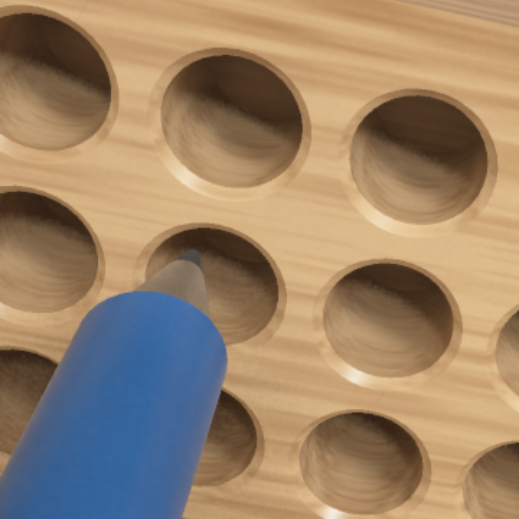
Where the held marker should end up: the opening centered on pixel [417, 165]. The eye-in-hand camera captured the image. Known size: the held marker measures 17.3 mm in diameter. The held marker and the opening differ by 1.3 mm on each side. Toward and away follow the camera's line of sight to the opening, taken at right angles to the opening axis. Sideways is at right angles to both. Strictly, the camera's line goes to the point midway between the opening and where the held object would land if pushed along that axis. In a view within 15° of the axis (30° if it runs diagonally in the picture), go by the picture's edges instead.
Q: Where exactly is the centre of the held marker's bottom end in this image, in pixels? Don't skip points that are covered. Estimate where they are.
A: (192, 255)
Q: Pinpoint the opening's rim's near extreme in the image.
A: (444, 105)
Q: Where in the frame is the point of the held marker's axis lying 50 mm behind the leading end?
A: (99, 482)
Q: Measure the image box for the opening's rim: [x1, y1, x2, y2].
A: [347, 99, 487, 228]
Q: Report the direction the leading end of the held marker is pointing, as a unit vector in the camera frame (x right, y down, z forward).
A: [-0.07, -0.47, 0.88]
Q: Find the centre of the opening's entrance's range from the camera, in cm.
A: 18.9 cm
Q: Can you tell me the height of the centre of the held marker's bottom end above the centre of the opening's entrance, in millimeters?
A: 17.0 mm
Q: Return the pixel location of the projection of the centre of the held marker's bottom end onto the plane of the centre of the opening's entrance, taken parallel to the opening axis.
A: (221, 205)
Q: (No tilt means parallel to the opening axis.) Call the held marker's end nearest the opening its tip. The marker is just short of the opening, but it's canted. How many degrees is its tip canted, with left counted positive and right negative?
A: +4°
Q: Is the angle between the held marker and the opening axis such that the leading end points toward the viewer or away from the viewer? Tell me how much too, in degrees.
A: 0 deg
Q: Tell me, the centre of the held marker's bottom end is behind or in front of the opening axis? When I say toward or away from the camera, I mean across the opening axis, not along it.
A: behind
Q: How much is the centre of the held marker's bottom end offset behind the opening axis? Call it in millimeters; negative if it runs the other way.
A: 17.6
